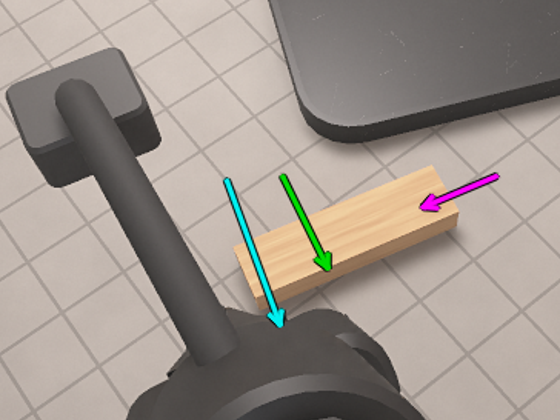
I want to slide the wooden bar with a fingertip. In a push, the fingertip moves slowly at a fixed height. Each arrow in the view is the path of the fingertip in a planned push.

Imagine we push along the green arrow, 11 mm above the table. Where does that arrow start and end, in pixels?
From [282, 176] to [327, 267]

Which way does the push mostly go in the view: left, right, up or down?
down

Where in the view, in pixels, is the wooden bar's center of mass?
[347, 236]

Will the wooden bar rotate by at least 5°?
Yes
